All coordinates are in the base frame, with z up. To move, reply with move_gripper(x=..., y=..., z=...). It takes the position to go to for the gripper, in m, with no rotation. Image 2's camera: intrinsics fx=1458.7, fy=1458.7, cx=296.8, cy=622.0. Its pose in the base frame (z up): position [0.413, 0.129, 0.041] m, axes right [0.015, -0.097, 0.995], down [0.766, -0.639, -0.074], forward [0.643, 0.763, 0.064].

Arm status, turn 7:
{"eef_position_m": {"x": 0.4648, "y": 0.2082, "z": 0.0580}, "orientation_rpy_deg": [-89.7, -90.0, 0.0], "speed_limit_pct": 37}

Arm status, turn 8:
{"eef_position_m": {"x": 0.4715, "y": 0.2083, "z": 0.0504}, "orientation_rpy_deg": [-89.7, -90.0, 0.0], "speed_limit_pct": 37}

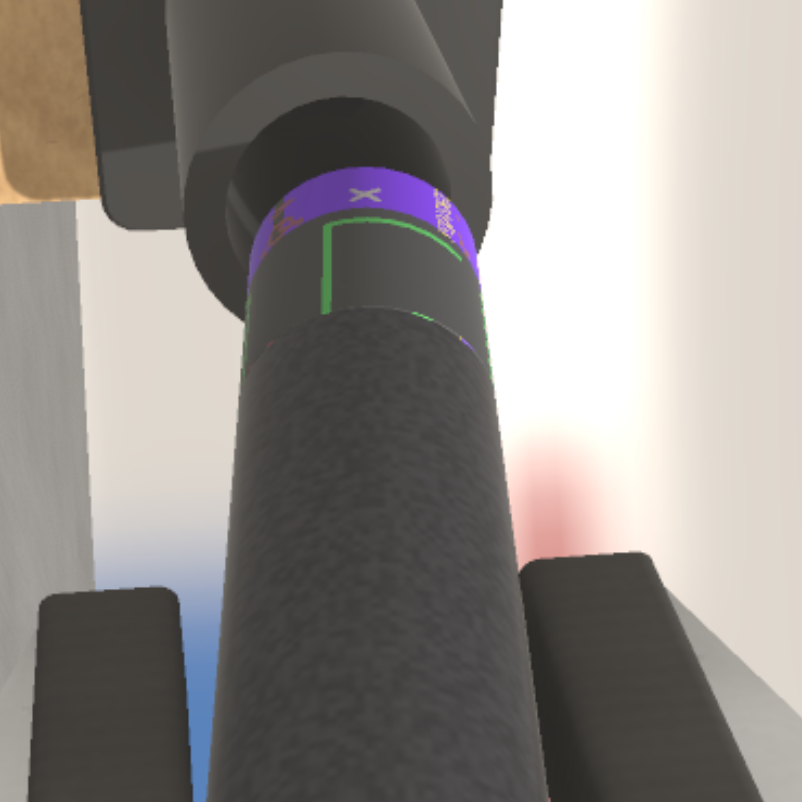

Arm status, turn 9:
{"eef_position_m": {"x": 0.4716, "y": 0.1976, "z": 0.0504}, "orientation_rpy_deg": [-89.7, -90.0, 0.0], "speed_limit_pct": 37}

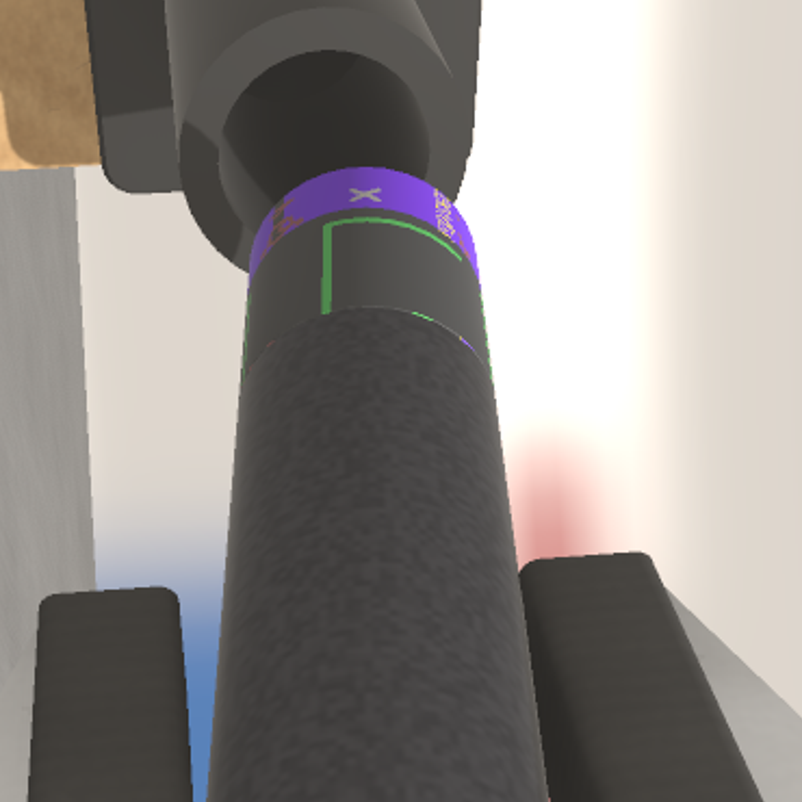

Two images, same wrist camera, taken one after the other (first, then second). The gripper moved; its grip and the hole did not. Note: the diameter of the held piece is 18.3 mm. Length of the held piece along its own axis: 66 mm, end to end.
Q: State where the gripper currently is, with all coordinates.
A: {"x": 0.4716, "y": 0.1976, "z": 0.0504}
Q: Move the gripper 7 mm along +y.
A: move_gripper(x=0.4716, y=0.2046, z=0.0504)
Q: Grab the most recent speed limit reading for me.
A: 37%
